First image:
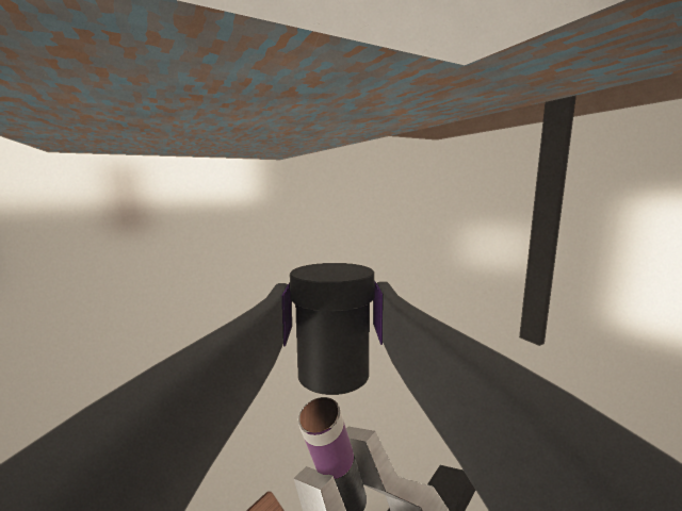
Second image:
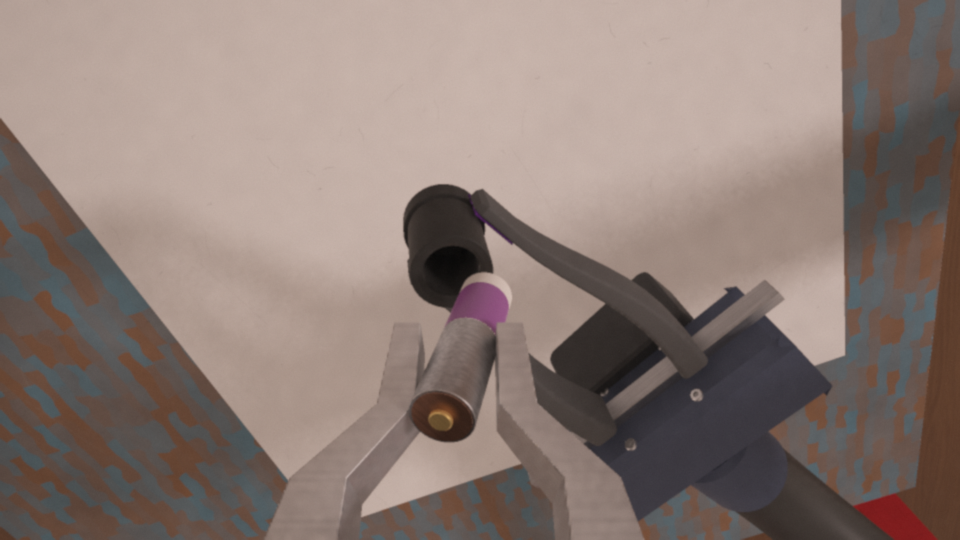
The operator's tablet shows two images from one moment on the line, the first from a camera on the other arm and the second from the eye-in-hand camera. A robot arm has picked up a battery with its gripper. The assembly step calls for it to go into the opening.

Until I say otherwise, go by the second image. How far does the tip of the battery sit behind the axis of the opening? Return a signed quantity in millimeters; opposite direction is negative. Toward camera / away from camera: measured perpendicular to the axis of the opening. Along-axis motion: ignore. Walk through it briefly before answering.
The second image: tip at (486, 294), opening at (452, 273)
The first image: tip at (318, 414), opening at (333, 374)
Let g be the gap along the axis, d the offset away from the second image's camera, and s the offset to the right in the second image
s ≈ 8.5 mm
In the second image it looks 7.3 mm out along the axis: 0.51 g + 0.86 d - 0.04 s = 7.3
In the first image it looks 12.2 mm out along the axis: 0.86 g + 0.41 d + 0.29 s = 12.2
Solving: g = 9.9 mm, d = 3.0 mm
Final answer: 3.0
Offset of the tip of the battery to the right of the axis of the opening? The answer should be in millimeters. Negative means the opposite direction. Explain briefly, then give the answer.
Tip at (486, 294), opening at (452, 273)
Gap along the axis ≈ 9.6 mm
Pushed straight in, it lands at (482, 276)
Its miss has a component of 29.0 px to the right
Scale that way ≈ 3.4 px/mm
Offset = 29.0 / 3.4 = 8.5 mm
Final answer: 8.5
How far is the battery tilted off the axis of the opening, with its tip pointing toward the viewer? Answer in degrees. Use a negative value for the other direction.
-5
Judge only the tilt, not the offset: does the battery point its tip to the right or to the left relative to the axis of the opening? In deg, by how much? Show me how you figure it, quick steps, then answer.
Tip at (486, 294)
50 mm back along its center line: (441, 417)
If it were straight, that would be at (521, 424)
The difference has a component of 76.5 px to the left
At about 4.9 px/mm, that's 76.5 / 4.9 = 15.6 mm
Its rear end leans asin(15.6 / 50) = 18° that way, so its tip points to the right
Final answer: Right, 18°
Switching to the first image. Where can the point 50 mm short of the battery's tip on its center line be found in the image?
(348, 500)
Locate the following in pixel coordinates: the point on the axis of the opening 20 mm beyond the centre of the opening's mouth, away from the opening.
(334, 425)
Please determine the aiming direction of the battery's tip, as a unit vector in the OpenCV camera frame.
[-0.21, -0.88, -0.42]
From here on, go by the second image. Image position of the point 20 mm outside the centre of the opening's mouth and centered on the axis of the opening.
(458, 312)
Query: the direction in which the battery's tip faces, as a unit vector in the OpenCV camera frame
[0.20, -0.47, 0.86]
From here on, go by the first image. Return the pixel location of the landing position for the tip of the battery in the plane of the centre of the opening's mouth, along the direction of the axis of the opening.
(318, 387)
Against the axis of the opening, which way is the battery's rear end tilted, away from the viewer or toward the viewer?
Away
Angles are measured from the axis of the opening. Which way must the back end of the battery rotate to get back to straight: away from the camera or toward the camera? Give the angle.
Toward the camera, 14°
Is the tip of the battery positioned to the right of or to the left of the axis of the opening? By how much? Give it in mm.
Left, 5.2 mm
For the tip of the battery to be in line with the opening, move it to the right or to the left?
Right
